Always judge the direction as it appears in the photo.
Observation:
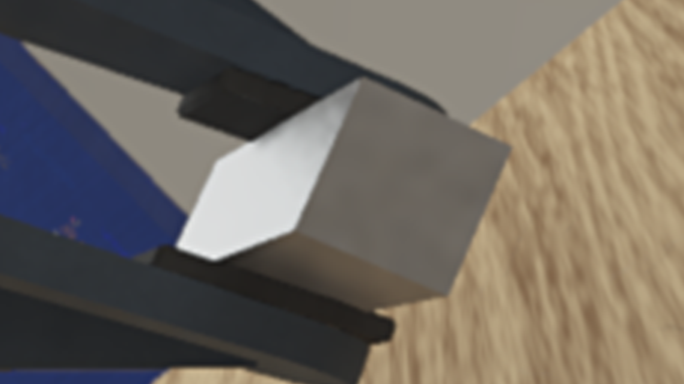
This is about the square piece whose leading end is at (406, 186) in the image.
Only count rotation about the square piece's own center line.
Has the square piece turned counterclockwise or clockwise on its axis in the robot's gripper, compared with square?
Clockwise
